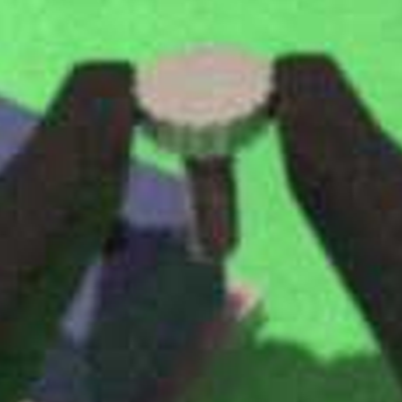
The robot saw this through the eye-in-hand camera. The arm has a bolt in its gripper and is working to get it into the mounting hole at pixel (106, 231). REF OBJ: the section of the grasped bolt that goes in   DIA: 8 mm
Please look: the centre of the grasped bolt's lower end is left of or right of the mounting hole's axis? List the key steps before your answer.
Leading end at (214, 244), mounting hole at (106, 231)
Gap along the axis ≈ 0.3 mm
Pushed straight in, it lands at (214, 245)
Its miss has a component of 106.7 px right
Scale that way ≈ 6.64 px/mm
Offset = 106.7 / 6.64 = 16.1 mm
Answer: Right
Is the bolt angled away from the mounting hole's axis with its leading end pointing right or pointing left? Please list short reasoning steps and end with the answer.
Leading end at (214, 244)
30 mm back along its center line: (203, 82)
If it were straight, that would be at (210, 81)
The difference has a component of 6.4 px left
At about 7.32 px/mm, that's 6.4 / 7.32 = 0.9 mm
Its tail end leans asin(0.9 / 30) = 2° that way, so its leading end points right
Answer: Right
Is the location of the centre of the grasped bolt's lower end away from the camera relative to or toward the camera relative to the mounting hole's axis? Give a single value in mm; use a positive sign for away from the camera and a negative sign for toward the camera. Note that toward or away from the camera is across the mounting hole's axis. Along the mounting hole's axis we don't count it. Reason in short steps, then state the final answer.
Leading end at (214, 244), mounting hole at (106, 231)
Gap along the axis ≈ 0.3 mm
Pushed straight in, it lands at (214, 245)
Its miss has a component of 24.3 px toward the camera
Scale that way ≈ 4.79 px/mm
Offset = 24.3 / 4.79 = 5.1 mm
Answer: -5.1
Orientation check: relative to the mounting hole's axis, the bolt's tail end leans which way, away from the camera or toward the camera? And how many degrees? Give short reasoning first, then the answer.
Leading end at (214, 244)
30 mm back along its center line: (203, 82)
If it were straight, that would be at (210, 81)
The difference has a component of 0.5 px toward the camera
At about 4.37 px/mm, that's 0.5 / 4.37 = 0.1 mm
Its tail end leans asin(0.1 / 30) = 0° that way
Answer: 0°
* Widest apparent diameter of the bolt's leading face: 51 px
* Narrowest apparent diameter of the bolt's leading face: 37 px
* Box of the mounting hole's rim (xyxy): [77, 211, 135, 252]
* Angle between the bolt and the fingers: 73°
